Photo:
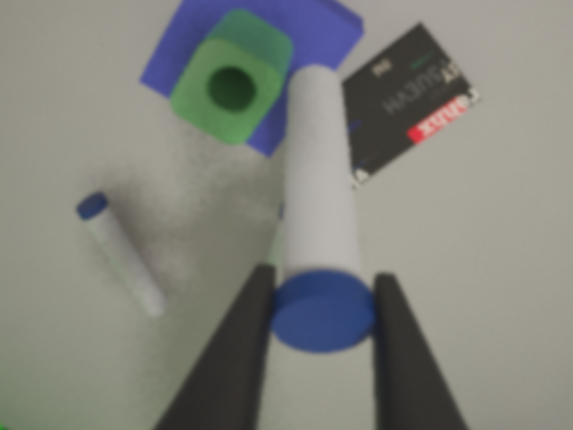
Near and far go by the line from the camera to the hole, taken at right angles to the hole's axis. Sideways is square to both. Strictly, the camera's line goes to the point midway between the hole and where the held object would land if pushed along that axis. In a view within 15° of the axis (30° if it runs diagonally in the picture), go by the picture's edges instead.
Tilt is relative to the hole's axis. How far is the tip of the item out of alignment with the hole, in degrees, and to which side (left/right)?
6 degrees, left

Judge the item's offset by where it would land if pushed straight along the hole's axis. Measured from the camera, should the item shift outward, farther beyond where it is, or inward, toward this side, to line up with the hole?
Outward

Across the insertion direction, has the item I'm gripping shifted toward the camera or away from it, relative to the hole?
It has shifted toward the camera.

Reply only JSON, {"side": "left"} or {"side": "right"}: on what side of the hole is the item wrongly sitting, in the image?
{"side": "right"}

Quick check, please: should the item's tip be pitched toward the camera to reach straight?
No

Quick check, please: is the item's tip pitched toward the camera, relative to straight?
Yes
